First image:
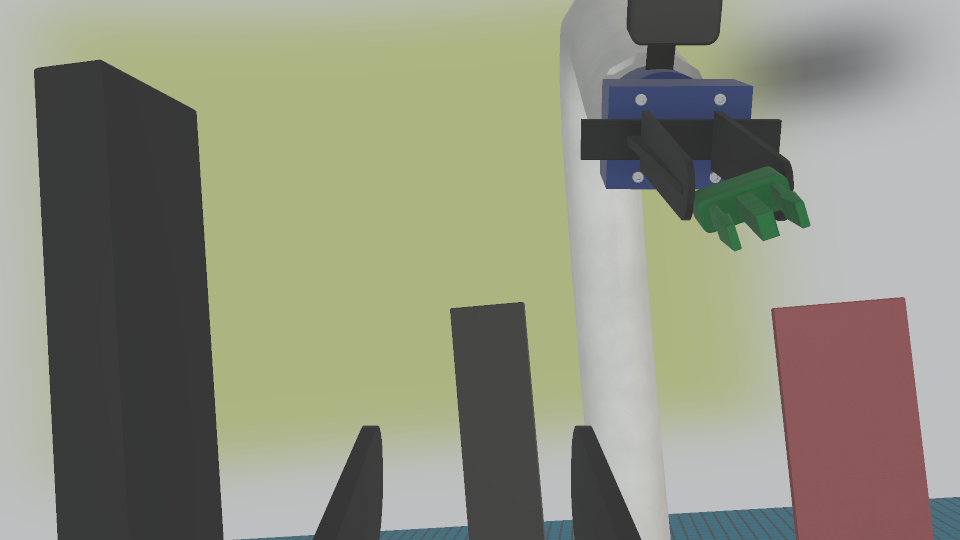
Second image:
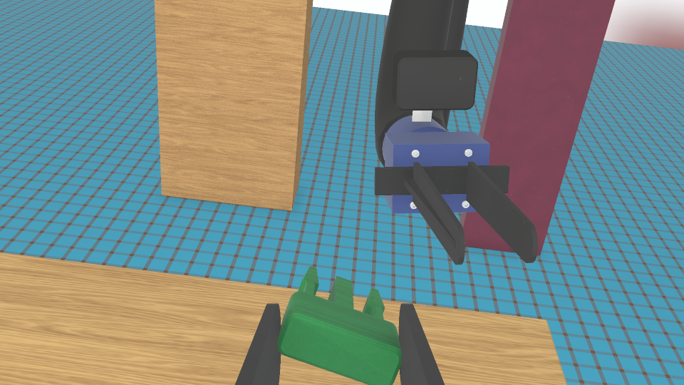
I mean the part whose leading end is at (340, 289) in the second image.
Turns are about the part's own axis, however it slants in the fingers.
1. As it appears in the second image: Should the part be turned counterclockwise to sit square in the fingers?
yes
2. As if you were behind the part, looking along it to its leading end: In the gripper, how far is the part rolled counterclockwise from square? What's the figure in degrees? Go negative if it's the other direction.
-20
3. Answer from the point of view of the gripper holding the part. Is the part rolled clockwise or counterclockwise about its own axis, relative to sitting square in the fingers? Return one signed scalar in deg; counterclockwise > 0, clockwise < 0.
-20
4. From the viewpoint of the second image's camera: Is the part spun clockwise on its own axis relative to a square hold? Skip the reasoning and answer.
yes
